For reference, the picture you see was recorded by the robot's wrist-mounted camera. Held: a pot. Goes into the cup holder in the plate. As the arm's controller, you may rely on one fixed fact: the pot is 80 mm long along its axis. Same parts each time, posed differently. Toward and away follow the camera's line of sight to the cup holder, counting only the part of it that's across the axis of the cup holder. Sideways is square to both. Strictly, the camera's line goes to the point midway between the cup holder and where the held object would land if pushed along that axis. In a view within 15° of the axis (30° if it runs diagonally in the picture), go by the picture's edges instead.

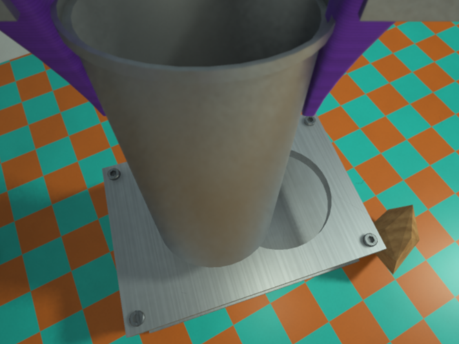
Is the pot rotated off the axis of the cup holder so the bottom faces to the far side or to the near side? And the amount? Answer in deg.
Near side, 12.7°
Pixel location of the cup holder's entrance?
(276, 194)
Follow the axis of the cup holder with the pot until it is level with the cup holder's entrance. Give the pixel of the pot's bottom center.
(217, 224)

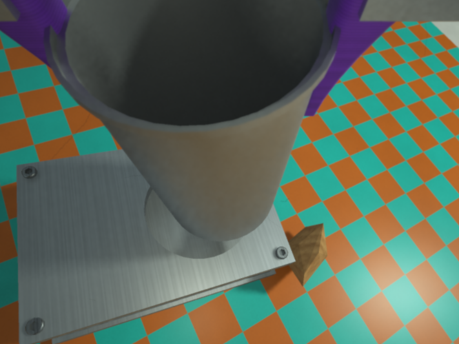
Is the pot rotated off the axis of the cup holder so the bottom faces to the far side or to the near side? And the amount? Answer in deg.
Far side, 4.8°
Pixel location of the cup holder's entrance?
(199, 205)
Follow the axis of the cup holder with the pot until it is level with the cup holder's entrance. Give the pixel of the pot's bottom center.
(215, 208)

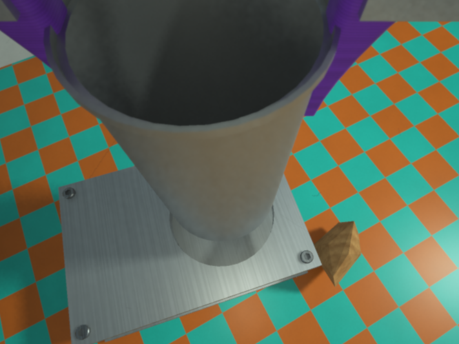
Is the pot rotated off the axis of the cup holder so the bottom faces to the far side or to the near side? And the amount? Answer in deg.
Near side, 1.1°
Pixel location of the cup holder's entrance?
(221, 212)
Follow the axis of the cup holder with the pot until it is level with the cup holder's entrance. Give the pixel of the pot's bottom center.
(224, 206)

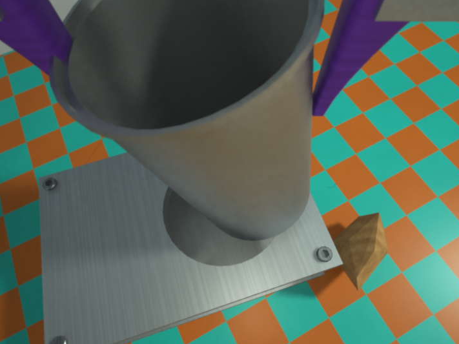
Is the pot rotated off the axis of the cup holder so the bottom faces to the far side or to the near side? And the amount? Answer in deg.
Near side, 1.4°
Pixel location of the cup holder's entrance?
(223, 203)
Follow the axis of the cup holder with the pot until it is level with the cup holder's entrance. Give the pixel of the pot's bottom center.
(254, 191)

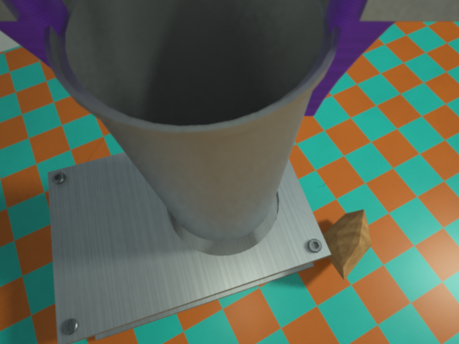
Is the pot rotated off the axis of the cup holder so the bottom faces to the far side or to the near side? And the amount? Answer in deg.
0.0°
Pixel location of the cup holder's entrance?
(222, 199)
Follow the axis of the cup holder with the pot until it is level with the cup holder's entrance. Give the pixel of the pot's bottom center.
(222, 199)

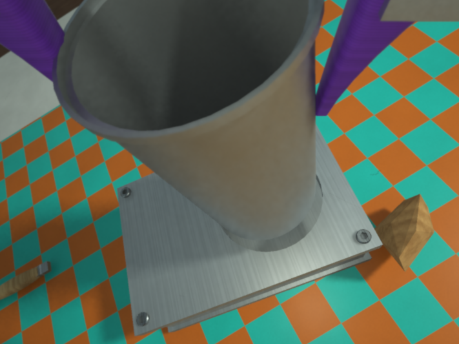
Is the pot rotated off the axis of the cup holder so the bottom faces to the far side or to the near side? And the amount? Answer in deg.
Far side, 0.3°
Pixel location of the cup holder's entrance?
(266, 197)
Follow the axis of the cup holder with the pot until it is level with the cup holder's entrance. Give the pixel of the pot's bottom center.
(267, 201)
